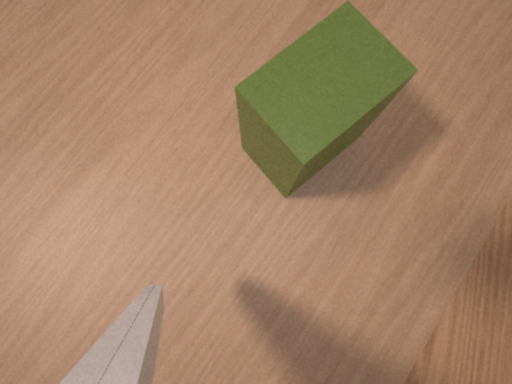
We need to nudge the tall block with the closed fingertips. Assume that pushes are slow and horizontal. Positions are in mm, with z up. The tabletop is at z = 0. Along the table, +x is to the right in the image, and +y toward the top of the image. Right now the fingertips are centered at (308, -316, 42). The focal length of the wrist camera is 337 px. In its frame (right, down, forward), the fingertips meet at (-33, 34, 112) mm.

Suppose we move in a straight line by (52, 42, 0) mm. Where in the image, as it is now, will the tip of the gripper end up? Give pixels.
(309, 171)

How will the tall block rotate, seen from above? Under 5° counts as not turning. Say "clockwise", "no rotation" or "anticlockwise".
anticlockwise
